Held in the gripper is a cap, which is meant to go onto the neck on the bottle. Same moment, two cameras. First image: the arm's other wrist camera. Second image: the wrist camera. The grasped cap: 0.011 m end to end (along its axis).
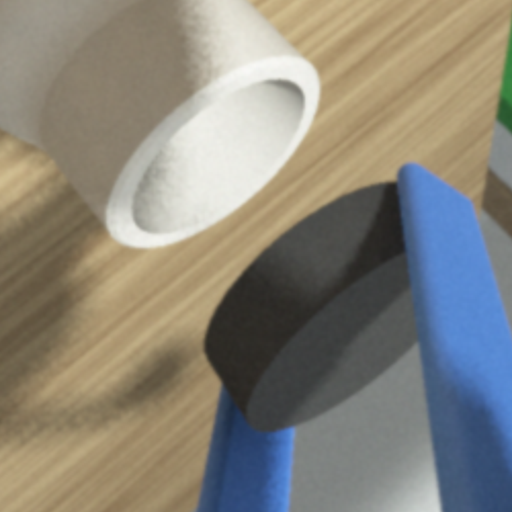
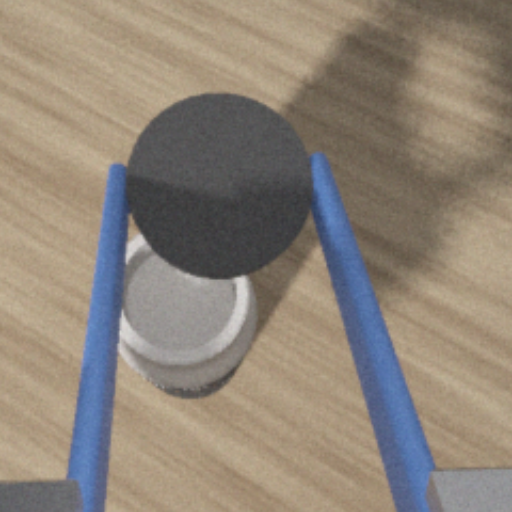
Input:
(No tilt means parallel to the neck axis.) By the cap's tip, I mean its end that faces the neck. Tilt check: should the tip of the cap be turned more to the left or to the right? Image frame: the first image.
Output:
left

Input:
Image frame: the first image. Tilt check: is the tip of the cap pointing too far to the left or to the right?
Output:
right

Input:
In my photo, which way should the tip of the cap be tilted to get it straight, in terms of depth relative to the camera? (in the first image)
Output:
Toward the camera

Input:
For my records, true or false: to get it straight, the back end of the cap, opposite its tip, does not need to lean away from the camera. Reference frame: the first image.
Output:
False

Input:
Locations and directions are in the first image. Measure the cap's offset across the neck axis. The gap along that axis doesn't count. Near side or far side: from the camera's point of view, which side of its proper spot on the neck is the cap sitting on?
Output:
Far side

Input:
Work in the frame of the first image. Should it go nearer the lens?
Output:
Yes
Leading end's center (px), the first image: (320, 276)
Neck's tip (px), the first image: (223, 158)
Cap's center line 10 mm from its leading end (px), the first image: (360, 328)
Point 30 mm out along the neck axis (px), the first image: (373, 328)
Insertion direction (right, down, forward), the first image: [-0.67, -0.65, 0.36]
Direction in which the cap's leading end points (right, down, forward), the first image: [-0.61, -0.64, 0.48]
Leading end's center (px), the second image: (217, 191)
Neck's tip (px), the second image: (177, 290)
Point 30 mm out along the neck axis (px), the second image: (171, 262)
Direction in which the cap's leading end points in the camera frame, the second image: [0.06, 0.25, 0.97]
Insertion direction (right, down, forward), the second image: [0.07, 0.37, 0.93]
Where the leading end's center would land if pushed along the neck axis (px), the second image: (216, 210)
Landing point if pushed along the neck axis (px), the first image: (259, 207)
